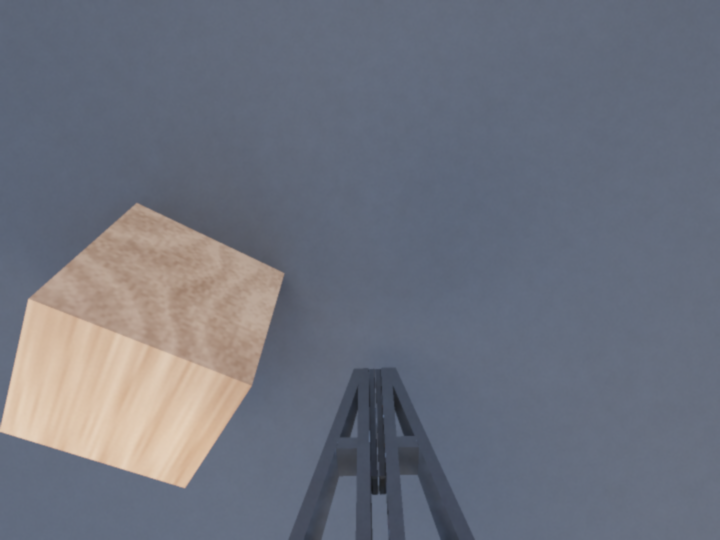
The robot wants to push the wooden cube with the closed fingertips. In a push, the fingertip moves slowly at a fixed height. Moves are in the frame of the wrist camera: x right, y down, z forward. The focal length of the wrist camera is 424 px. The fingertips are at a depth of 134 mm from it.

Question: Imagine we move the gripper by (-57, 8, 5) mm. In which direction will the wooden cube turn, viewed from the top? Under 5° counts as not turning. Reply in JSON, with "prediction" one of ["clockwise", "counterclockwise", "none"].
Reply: {"prediction": "clockwise"}

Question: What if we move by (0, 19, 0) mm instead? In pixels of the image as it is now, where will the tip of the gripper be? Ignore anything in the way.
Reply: (375, 435)

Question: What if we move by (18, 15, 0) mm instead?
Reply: (432, 425)

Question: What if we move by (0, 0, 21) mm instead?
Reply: (372, 362)

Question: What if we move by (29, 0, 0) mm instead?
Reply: (467, 376)

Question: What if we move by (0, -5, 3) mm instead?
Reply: (373, 359)
